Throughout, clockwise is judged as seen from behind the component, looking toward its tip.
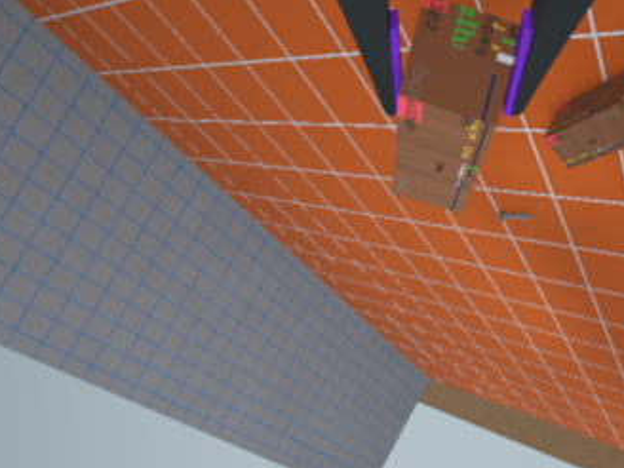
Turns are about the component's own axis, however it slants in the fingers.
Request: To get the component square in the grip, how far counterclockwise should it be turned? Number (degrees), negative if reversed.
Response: 15

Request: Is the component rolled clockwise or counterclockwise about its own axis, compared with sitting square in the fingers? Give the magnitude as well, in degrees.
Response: clockwise, 15°
